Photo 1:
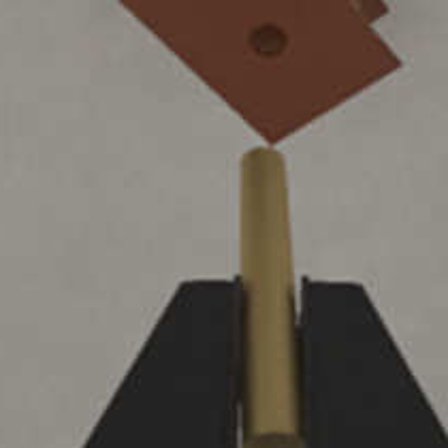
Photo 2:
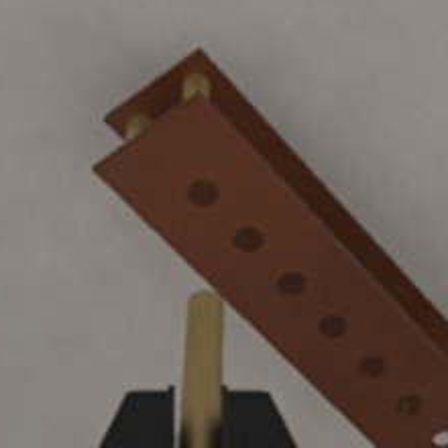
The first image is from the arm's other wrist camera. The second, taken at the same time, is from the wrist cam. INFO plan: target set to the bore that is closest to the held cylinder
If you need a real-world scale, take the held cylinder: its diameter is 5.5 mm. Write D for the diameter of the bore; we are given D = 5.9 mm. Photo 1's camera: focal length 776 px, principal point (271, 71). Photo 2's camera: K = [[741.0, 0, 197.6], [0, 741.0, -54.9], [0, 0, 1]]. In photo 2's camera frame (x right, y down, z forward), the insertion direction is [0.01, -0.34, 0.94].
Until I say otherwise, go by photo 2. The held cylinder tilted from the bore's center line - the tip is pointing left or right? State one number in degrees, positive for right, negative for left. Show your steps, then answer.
Tip at (205, 303)
20 mm back along its center line: (200, 429)
If it were straight, that would be at (205, 428)
The difference has a component of 5.4 px left
At about 7.86 px/mm, that's 5.4 / 7.86 = 0.7 mm
Its tail end leans asin(0.7 / 20) = 2° that way, so its tip points right
Final answer: 2
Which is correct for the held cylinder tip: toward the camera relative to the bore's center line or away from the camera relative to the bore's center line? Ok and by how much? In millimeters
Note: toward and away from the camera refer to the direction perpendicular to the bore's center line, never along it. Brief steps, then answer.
Photo 2: tip at (205, 303), bore at (202, 193)
Photo 1: tip at (262, 164), bore at (268, 40)
Let g be the gap along the axis, d the offset away from photo 2's camera, and s the offset to the right in photo 2
s ≈ 0.6 mm
In photo 2 it looks 16.0 mm out along the axis: 0.62 g + 0.79 d = 16.0
In photo 1 it looks 15.0 mm out along the axis: 0.54 g - 0.84 d = 15.0
Solving: g = 26.7 mm, d = -0.7 mm
Final answer: Toward, 0.7 mm
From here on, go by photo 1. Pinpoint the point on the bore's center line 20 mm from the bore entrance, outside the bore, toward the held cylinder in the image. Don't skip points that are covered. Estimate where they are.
(267, 124)
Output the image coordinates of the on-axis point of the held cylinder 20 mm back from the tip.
(268, 295)
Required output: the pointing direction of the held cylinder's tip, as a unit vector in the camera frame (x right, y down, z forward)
[-0.04, -0.56, 0.83]
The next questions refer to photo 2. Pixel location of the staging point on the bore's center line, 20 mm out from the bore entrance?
(202, 274)
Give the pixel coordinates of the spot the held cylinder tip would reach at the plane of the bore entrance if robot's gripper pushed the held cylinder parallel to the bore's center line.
(205, 190)
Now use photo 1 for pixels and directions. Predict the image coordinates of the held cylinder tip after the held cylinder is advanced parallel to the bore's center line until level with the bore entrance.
(264, 44)
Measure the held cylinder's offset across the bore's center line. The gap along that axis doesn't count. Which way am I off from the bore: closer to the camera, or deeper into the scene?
Deeper into the scene.
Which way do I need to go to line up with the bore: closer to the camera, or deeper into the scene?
Closer to the camera.
